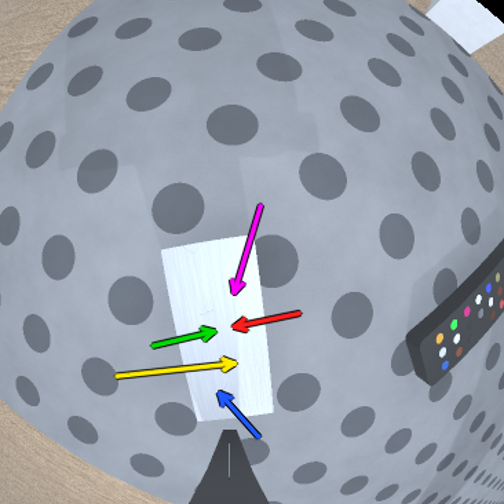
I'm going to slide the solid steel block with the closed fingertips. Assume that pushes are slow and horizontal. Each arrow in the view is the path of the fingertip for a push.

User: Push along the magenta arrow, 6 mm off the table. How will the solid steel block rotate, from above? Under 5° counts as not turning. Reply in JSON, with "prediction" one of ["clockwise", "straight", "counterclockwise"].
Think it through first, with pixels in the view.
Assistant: The push goes from (260, 205) to (234, 292).
In the view, it goes mostly down.
The center of mass is at (222, 332).
The push's line passes through the center of mass.
Pushing down, through the center of mass, slides it with almost no turn.
Answer: {"prediction": "straight"}
